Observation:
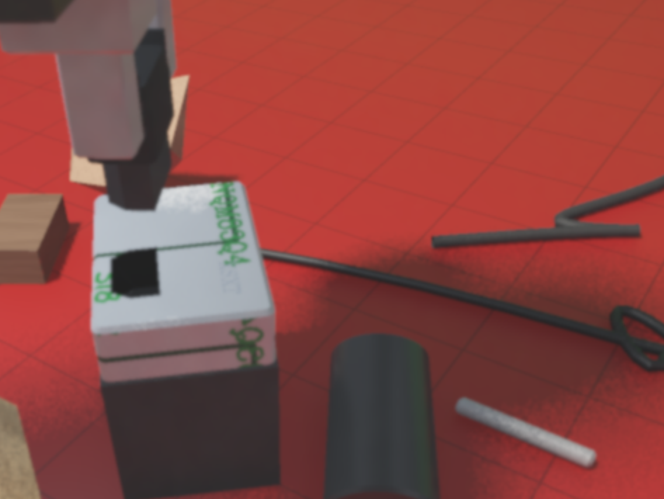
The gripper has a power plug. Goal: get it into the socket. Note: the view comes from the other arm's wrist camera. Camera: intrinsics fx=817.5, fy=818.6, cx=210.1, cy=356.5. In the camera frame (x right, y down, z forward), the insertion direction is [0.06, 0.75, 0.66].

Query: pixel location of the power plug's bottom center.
x=140, y=187
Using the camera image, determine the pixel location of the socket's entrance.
x=134, y=272
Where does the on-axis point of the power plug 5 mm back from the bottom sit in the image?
x=137, y=170
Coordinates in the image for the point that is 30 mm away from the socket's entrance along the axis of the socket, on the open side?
x=119, y=178
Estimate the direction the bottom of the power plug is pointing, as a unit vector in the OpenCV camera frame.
[0.07, 0.73, 0.68]
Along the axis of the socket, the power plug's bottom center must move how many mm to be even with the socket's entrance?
25.2 mm
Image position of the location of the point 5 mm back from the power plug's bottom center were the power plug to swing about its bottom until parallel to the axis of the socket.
x=137, y=170
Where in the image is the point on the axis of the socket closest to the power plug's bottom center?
x=122, y=194
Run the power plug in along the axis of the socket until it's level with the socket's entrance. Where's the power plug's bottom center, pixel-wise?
x=150, y=265
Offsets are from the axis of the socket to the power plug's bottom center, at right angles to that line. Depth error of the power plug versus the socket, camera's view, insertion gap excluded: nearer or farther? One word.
farther
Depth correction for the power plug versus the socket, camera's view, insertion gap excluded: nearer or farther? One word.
nearer
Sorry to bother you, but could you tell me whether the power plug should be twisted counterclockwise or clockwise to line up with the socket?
Counterclockwise
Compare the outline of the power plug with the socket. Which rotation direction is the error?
Clockwise
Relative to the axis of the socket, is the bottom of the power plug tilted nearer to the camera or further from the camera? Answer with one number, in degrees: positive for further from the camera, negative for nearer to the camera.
1
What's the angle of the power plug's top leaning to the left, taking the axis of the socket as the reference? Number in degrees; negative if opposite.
1
